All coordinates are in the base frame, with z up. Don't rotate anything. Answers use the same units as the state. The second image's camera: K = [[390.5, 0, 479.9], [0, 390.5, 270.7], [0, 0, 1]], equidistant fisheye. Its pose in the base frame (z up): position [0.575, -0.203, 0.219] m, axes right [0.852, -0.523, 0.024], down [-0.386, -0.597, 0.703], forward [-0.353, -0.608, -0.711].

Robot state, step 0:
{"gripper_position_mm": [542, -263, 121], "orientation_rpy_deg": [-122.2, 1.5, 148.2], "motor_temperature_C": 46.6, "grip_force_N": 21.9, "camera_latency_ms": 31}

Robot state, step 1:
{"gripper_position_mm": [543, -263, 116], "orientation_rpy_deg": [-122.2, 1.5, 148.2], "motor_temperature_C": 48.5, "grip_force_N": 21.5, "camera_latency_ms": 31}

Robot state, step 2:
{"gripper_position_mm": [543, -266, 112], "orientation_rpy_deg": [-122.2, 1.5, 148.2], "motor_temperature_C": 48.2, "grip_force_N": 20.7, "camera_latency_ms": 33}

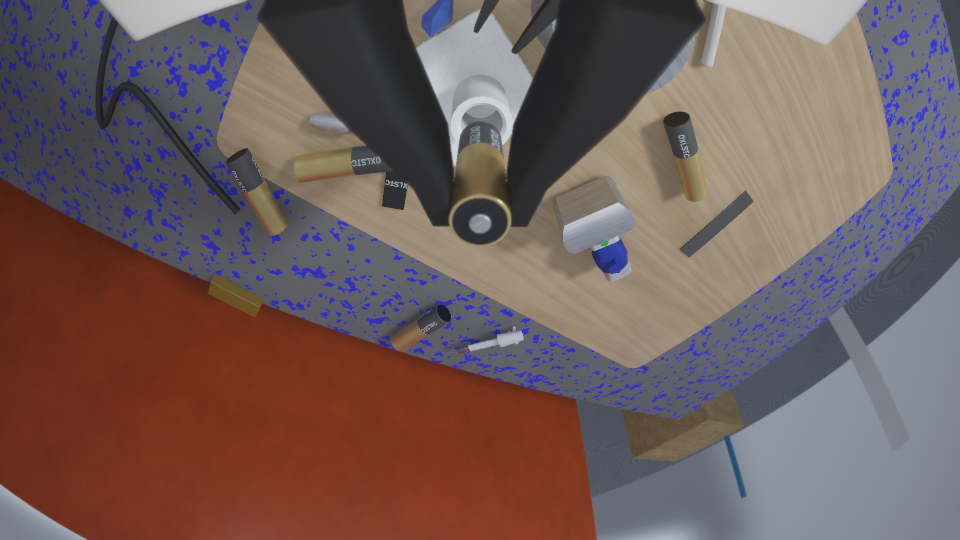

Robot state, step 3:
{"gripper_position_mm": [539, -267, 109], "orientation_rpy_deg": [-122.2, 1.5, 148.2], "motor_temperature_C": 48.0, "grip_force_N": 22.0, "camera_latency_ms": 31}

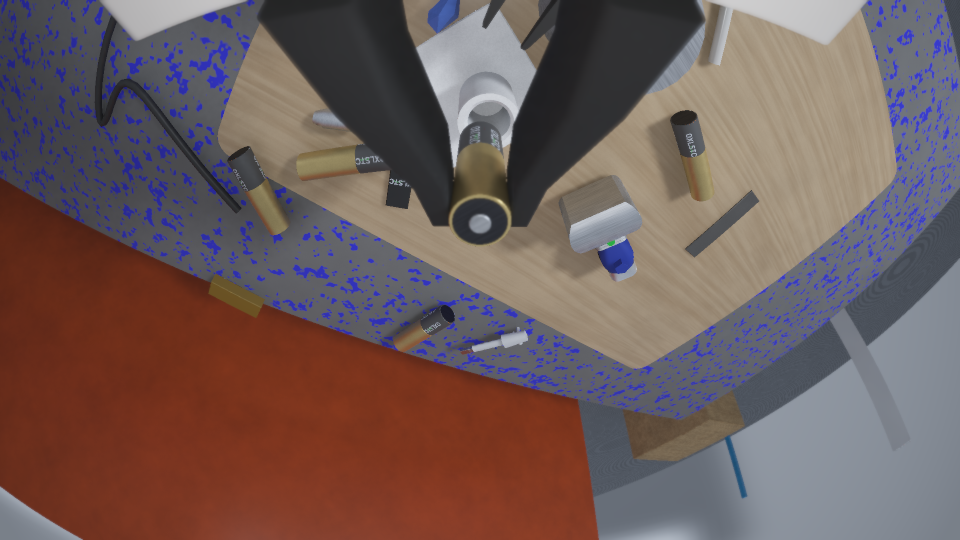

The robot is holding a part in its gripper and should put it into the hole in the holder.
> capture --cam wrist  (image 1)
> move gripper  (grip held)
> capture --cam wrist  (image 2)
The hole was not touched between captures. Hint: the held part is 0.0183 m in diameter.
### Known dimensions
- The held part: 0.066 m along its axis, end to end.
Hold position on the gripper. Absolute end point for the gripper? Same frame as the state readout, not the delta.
[539, -267, 109]

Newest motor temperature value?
48.0 C
